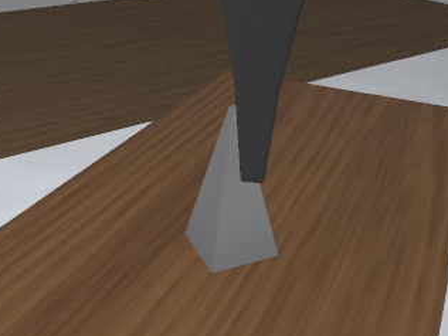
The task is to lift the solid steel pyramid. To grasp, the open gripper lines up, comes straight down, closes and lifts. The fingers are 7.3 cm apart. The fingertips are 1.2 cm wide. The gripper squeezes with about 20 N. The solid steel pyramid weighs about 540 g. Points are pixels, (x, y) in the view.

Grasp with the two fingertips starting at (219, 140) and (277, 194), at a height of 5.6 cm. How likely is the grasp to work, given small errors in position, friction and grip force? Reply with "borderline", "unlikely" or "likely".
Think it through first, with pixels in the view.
Way in: clear.
The fingers overlap it by 3.7 cm from their tips.
Width at the pads: 2.0 cm
Once gripped, the pads press on it about 10° from head-on.
Weight: about 540 g
Center of mass: (231, 210), 0.6 cm horizontally from the middle of where it's gripped
The pads can hold that.
Answer: likely
